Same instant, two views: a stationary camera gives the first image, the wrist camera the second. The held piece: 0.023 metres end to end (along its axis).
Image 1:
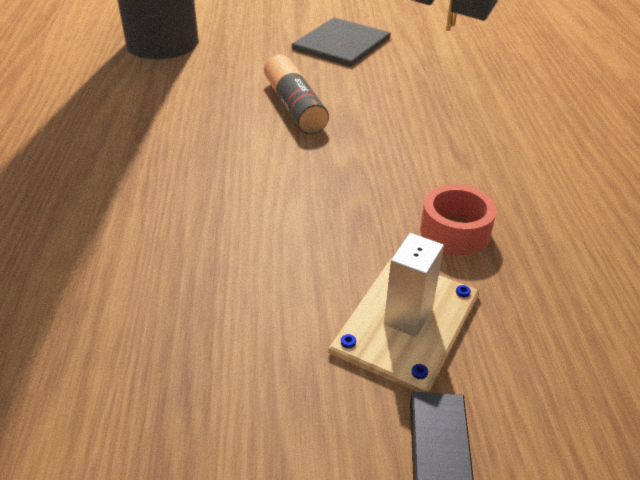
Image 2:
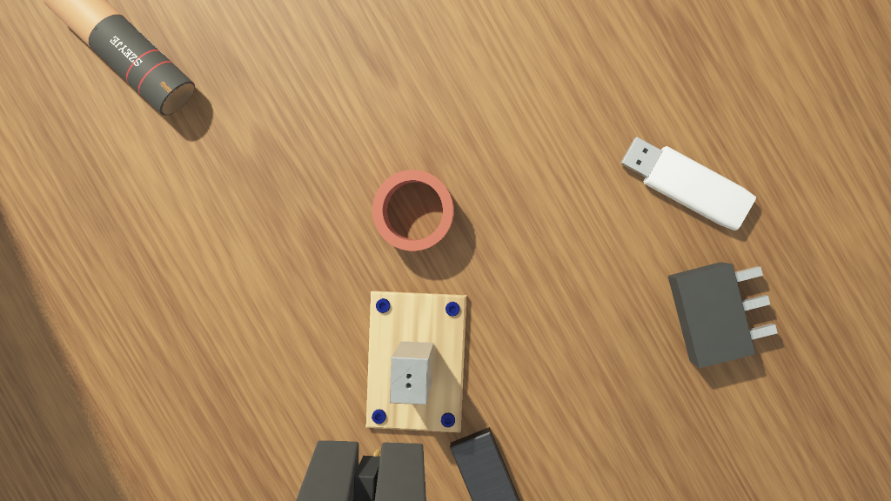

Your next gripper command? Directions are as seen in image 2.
It's lined up and straight, so push it straight in.
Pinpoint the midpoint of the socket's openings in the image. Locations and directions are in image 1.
[418, 252]
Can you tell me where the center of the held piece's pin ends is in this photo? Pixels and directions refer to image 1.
[450, 27]
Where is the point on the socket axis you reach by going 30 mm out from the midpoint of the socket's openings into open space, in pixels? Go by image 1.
[428, 183]
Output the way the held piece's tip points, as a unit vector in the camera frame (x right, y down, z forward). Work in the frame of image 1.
[-0.01, 0.75, 0.66]
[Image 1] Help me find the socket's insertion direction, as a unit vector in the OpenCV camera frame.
[-0.01, 0.75, 0.66]
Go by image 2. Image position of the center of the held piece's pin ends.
[377, 458]
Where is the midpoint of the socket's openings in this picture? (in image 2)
[408, 381]
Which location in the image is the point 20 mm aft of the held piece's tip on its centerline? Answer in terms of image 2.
[365, 489]
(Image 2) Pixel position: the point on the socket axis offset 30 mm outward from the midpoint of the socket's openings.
[400, 402]
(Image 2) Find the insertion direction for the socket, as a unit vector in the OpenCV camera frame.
[0.04, -0.04, 1.00]
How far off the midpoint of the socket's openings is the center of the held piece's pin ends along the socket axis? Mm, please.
83 mm
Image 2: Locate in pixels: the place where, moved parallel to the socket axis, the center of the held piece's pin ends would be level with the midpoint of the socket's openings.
[408, 381]
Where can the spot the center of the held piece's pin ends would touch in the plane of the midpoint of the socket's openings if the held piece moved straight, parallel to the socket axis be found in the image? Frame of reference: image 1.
[417, 252]
